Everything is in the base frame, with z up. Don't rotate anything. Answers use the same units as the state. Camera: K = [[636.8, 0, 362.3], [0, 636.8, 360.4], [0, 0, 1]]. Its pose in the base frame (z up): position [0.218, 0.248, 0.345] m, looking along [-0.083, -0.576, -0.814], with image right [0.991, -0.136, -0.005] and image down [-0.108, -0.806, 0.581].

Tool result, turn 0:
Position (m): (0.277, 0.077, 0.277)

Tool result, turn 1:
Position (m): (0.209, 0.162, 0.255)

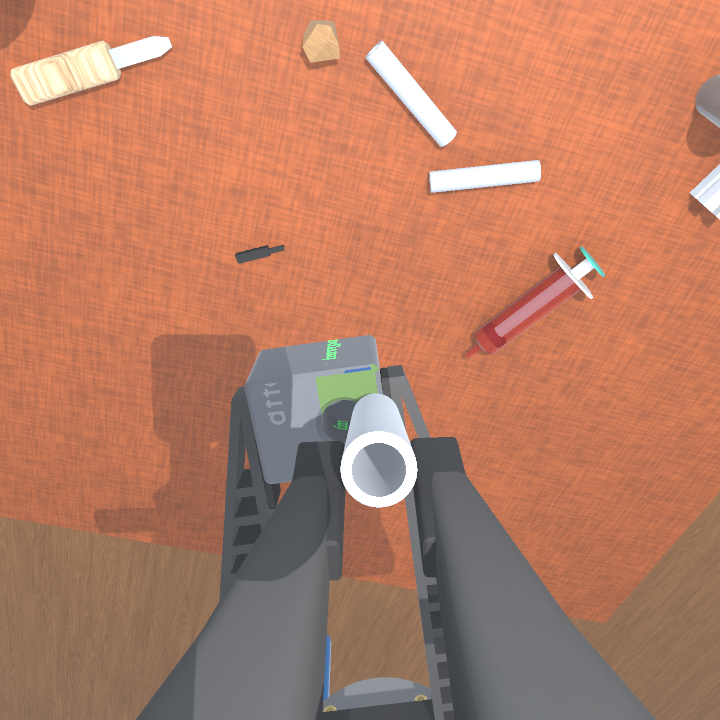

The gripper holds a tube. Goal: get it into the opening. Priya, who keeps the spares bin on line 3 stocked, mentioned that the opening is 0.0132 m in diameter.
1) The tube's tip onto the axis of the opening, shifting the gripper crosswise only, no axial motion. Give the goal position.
(0.200, 0.159, 0.256)
